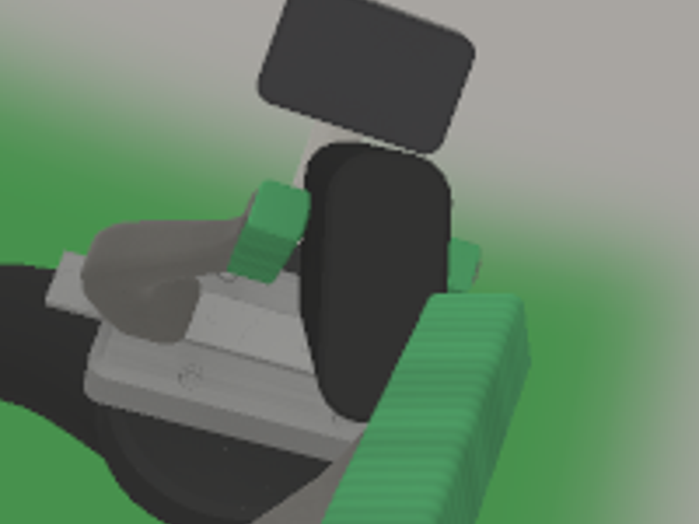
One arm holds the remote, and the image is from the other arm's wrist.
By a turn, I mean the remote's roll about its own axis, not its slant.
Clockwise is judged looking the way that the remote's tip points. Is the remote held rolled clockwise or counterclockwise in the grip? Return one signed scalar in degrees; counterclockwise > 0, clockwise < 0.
-16
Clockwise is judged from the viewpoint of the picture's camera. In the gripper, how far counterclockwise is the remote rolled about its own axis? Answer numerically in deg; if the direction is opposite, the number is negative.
16
